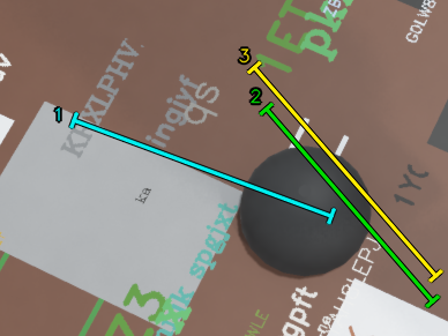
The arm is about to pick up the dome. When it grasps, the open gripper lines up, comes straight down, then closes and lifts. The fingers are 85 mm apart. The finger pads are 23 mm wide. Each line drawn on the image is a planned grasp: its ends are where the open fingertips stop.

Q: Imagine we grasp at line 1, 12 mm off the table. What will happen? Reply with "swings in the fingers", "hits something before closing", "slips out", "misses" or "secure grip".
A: hits something before closing
